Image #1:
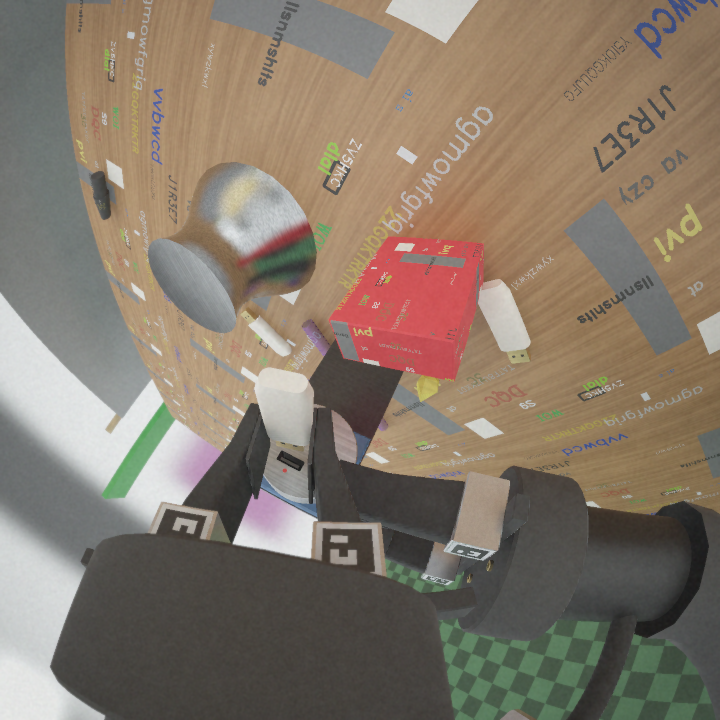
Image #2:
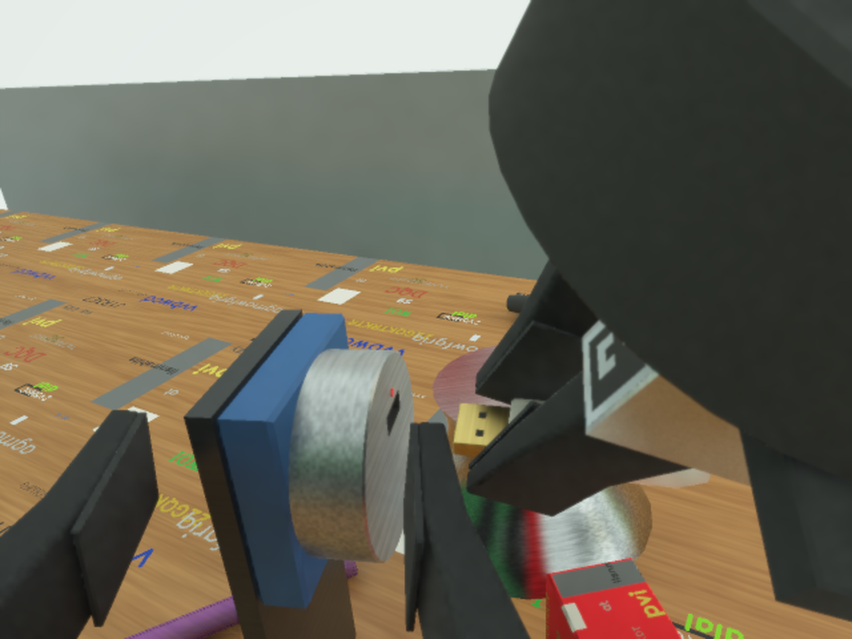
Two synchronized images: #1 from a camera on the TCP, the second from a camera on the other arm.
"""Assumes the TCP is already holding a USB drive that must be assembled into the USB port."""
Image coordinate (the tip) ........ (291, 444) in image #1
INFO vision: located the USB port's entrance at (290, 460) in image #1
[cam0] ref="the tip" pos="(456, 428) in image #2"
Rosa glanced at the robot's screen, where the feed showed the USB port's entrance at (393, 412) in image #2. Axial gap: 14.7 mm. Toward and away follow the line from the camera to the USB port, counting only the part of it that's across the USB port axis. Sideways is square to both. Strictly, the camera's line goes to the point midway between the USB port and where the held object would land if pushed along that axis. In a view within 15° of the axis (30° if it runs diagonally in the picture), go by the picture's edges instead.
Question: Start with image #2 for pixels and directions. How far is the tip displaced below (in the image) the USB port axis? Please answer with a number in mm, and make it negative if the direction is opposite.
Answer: 3.0

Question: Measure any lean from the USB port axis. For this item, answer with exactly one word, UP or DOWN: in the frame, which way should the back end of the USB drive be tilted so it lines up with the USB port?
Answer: UP

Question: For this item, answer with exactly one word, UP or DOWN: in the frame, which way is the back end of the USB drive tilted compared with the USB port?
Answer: DOWN

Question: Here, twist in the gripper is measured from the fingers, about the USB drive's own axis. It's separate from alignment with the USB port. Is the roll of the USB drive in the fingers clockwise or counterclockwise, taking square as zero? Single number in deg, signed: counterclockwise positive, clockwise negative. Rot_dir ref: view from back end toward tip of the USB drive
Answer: -8

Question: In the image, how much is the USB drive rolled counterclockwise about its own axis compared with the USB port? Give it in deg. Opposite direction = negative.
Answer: 16

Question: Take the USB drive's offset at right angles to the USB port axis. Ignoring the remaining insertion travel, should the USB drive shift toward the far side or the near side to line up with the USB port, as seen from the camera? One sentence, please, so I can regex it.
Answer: It should shift toward the near side.

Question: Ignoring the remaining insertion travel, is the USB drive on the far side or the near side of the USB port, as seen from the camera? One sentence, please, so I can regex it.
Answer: It is on the far side.
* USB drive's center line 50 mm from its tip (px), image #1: (283, 386)
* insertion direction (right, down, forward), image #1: [-0.10, 0.54, 0.83]
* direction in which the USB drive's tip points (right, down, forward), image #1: [-0.14, 0.56, 0.81]
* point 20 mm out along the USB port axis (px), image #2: (479, 415)
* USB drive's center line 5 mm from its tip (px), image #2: (478, 430)
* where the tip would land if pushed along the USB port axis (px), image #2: (395, 425)
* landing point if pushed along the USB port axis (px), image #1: (293, 453)

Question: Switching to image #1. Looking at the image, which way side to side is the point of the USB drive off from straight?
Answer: Left
